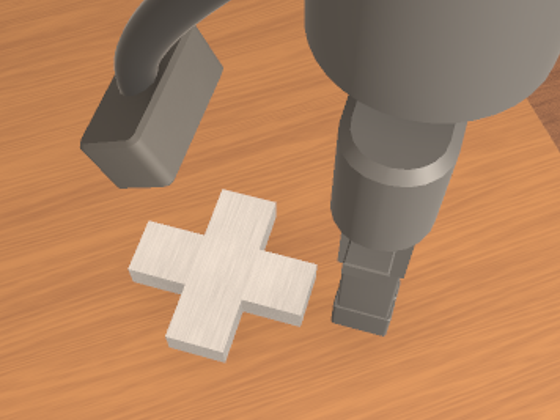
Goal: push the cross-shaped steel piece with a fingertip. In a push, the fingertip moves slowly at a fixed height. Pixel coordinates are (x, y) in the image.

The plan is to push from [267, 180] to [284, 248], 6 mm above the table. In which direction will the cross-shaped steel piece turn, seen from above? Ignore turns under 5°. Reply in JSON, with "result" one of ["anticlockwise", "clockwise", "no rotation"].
{"result": "clockwise"}
